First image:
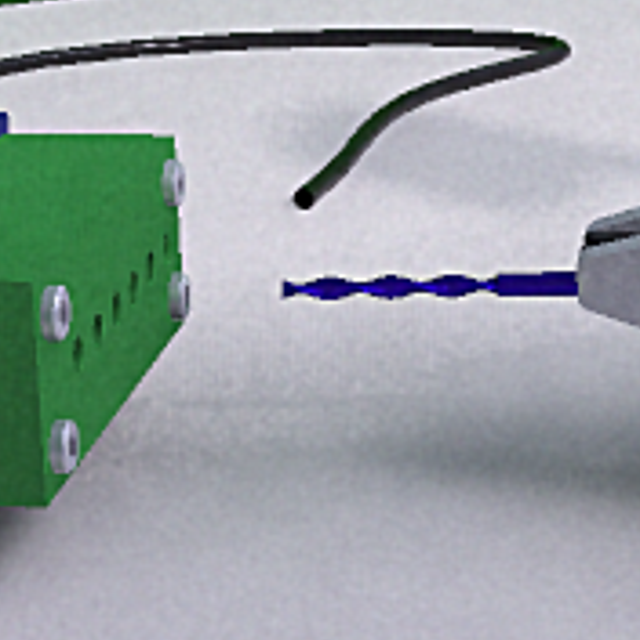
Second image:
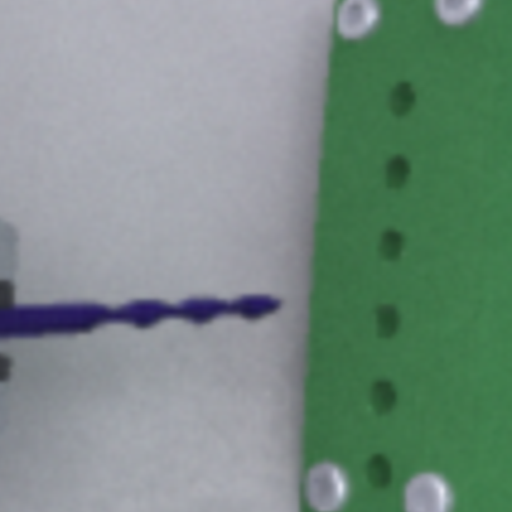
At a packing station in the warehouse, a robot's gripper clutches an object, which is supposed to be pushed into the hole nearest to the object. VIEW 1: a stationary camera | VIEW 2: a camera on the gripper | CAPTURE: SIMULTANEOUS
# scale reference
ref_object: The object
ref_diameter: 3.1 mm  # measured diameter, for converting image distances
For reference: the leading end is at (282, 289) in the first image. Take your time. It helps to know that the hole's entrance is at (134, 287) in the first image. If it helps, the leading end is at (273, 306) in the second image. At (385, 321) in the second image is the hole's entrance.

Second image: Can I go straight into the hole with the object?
Not yet. Tilt the object's back end 6.6 deg toward the top of the picture, pivoting on its leading end. Then push it straight in.
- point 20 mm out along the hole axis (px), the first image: (285, 290)
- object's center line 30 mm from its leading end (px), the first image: (516, 284)
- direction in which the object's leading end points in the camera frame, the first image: [-1.00, 0.02, 0.07]
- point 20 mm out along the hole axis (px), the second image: (269, 309)
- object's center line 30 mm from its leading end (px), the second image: (55, 319)
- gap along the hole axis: 20 mm
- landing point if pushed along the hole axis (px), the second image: (386, 318)
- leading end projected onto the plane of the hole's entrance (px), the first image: (133, 287)
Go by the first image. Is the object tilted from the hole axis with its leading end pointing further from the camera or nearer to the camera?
nearer
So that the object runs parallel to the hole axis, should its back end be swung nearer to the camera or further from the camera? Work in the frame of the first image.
nearer
